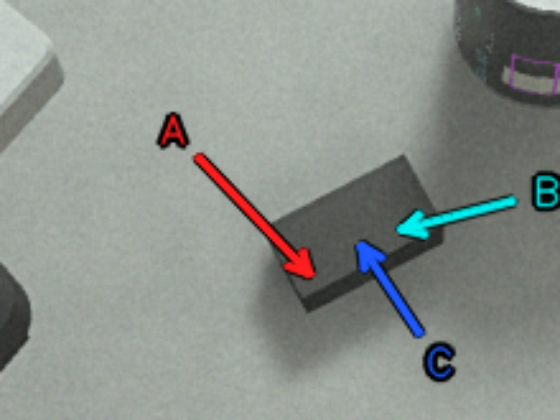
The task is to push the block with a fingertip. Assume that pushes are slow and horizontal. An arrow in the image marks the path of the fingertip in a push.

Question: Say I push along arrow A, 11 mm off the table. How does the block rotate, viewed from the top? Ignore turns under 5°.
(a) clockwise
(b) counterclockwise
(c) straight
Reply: b
